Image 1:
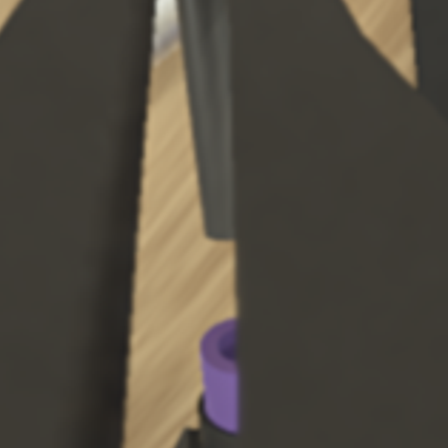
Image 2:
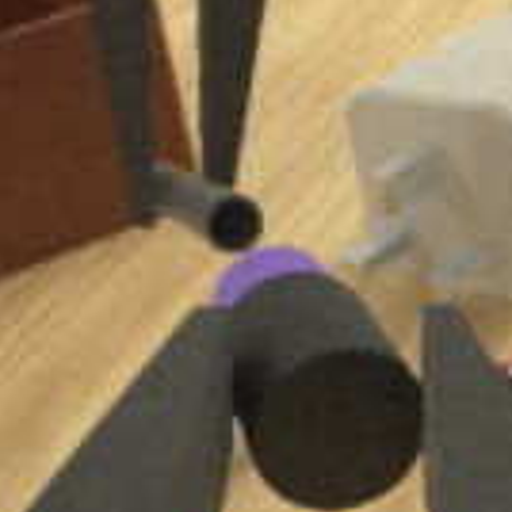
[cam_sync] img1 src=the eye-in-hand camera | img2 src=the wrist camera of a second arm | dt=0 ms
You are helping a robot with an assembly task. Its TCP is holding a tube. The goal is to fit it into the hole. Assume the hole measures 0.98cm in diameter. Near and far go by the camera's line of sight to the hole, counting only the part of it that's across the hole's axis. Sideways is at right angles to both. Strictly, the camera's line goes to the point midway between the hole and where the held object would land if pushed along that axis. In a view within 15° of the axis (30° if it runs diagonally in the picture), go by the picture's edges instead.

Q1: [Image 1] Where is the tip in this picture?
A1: (232,230)

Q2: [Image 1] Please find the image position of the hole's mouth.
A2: (247,344)

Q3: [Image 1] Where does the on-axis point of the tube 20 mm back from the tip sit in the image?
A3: (217,102)

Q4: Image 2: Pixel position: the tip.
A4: (234,224)

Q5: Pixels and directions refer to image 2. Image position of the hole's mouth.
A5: (273,305)

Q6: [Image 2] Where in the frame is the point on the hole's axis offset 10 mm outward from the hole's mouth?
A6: (259,278)

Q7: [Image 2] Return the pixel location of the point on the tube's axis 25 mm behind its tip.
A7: (203,207)

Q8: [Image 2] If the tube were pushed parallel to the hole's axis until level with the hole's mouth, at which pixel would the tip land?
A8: (266,284)

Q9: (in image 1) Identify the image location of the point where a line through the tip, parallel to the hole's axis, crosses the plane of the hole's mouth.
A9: (242,355)

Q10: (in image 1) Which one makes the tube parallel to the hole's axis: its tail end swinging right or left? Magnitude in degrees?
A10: 2° right

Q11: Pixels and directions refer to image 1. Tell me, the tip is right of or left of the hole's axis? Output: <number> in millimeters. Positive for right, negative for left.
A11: -1.0

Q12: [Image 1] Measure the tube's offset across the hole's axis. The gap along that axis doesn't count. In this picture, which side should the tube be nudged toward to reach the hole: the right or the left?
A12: It should be nudged toward the right.

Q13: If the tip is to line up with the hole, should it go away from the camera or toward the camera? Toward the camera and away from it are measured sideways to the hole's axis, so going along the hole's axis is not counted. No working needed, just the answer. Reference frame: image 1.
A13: Away

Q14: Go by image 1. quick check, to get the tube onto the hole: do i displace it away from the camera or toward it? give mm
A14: away from the camera, 2.8 mm

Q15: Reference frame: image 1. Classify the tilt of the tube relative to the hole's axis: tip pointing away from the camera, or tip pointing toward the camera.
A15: Toward

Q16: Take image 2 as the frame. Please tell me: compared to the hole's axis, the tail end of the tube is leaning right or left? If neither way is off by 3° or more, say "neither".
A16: Left

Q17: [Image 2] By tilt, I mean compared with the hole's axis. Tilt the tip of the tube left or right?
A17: Left
